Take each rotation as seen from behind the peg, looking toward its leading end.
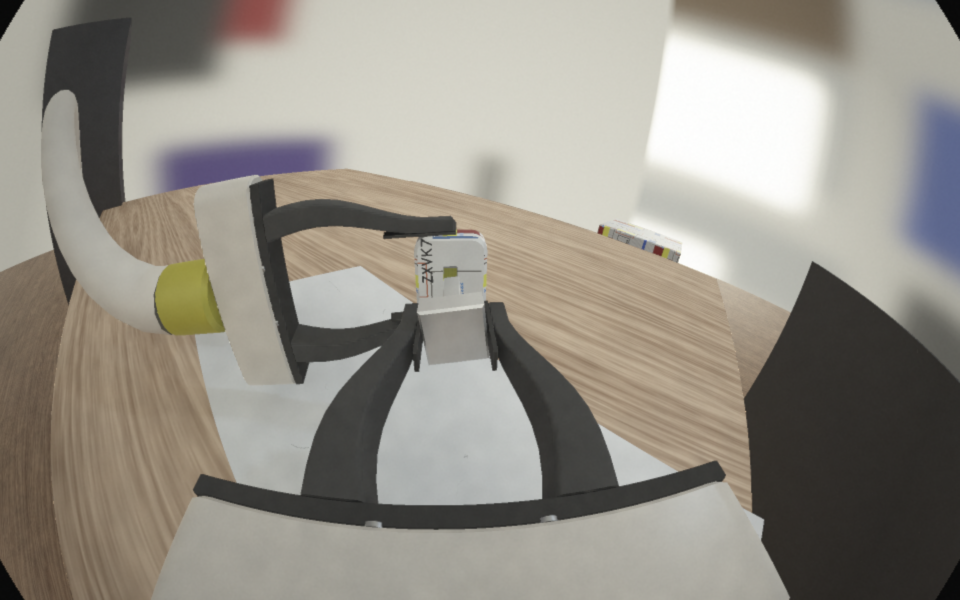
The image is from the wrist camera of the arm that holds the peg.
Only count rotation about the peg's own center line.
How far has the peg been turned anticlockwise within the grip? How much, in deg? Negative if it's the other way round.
7
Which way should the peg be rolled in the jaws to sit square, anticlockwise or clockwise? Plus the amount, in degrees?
7 degrees clockwise
